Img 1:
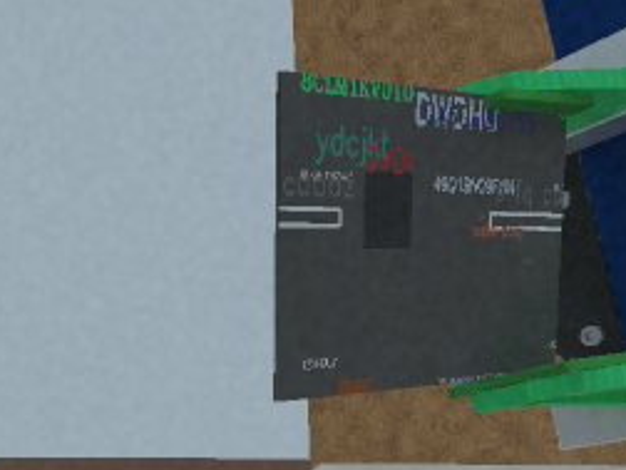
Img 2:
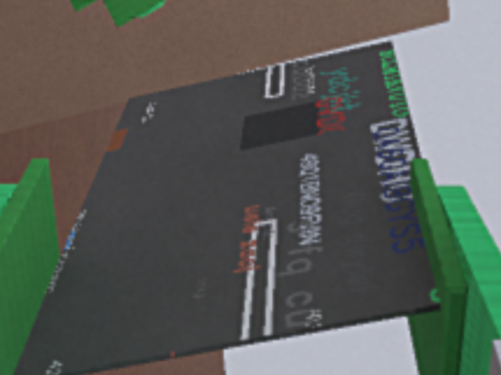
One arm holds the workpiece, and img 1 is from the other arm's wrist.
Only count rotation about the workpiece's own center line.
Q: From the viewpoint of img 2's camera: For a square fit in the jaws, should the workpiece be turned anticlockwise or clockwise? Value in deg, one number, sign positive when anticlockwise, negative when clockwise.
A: -14
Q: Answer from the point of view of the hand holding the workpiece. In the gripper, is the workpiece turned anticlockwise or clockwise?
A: anticlockwise
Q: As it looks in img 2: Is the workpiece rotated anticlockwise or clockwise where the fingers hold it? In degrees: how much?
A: 14° anticlockwise
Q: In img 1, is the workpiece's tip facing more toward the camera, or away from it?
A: toward
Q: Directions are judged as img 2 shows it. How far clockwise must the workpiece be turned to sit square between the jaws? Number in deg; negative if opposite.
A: 14
